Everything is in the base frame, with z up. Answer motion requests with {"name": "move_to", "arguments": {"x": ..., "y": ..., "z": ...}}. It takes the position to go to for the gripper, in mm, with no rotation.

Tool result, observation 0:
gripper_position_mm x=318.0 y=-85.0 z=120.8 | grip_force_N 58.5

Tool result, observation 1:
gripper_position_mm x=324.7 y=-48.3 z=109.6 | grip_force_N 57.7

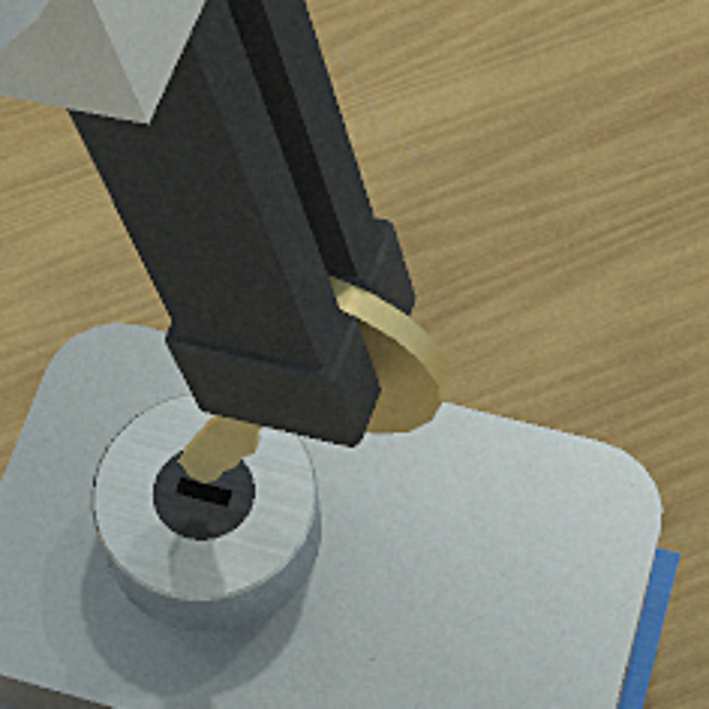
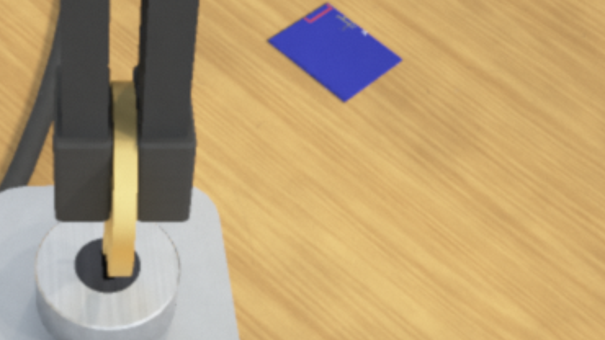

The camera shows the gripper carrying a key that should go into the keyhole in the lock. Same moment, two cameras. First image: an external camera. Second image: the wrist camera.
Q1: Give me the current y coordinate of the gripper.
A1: -48.3 mm

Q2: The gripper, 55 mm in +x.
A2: {"name": "move_to", "arguments": {"x": 379.7, "y": -48.3, "z": 109.6}}
